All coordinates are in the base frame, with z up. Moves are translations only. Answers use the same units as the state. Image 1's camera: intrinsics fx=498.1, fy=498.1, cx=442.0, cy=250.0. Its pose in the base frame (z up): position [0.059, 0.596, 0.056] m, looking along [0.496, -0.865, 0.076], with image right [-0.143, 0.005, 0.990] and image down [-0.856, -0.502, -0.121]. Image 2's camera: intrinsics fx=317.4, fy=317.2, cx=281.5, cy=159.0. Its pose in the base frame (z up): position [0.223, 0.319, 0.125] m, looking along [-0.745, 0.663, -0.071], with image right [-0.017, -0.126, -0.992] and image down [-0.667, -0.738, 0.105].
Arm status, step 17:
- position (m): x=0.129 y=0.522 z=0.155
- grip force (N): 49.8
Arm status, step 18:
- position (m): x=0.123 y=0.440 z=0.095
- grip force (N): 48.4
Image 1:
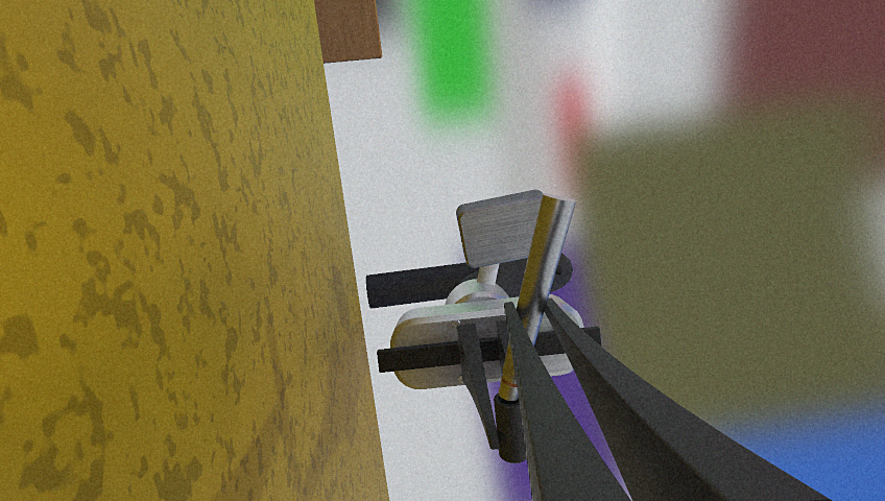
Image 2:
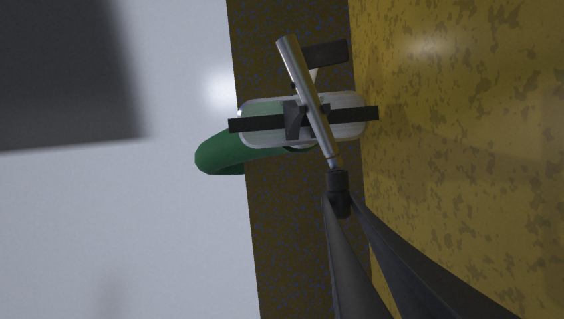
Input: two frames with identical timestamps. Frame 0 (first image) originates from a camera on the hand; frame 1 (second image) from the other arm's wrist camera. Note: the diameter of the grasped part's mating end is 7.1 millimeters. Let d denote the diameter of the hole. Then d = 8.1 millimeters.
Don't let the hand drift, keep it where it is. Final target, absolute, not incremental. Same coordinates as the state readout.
x=0.123 y=0.440 z=0.095
